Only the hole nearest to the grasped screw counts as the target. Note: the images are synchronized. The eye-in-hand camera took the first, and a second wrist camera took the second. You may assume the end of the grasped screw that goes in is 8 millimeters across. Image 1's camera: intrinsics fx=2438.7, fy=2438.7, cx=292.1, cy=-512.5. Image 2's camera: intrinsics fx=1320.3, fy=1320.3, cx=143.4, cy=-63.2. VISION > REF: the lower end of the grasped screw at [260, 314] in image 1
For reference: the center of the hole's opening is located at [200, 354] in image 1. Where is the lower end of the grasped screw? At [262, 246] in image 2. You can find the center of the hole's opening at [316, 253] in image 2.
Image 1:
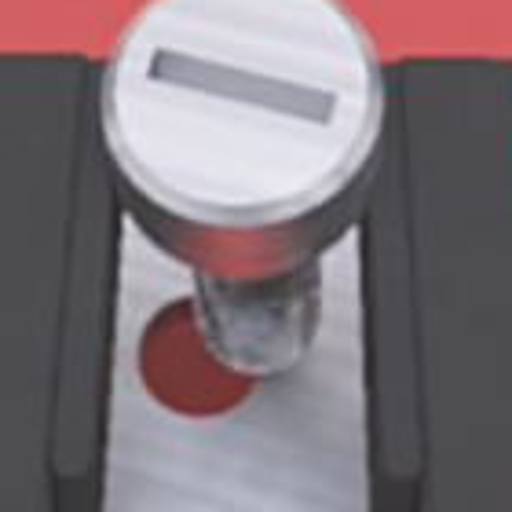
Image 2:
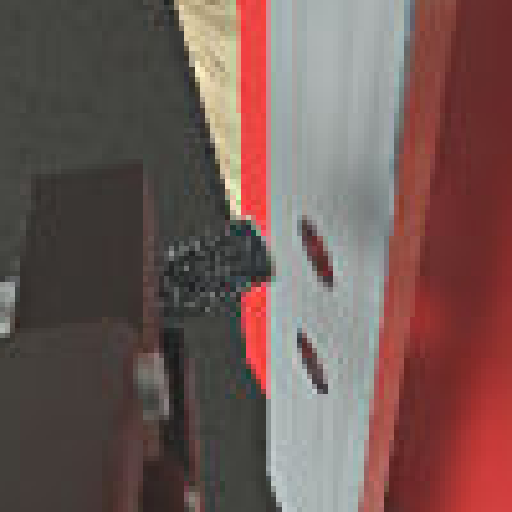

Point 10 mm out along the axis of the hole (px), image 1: [201, 289]
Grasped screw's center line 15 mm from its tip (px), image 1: [251, 208]
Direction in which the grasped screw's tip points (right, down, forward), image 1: [0.02, 0.66, 0.75]
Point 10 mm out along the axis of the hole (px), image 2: [234, 286]
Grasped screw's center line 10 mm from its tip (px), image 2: [179, 284]
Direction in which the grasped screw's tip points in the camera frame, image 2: [0.91, -0.36, 0.20]
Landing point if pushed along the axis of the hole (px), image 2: [312, 226]
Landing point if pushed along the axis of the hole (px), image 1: [258, 353]

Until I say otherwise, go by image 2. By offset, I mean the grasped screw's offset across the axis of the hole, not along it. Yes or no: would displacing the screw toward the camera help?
No

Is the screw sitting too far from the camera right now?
No

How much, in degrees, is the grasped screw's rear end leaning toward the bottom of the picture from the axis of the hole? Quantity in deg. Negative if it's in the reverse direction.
3

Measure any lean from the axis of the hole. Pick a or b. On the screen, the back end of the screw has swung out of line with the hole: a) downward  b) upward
a

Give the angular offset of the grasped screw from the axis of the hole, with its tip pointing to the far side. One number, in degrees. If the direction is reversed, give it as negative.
-2
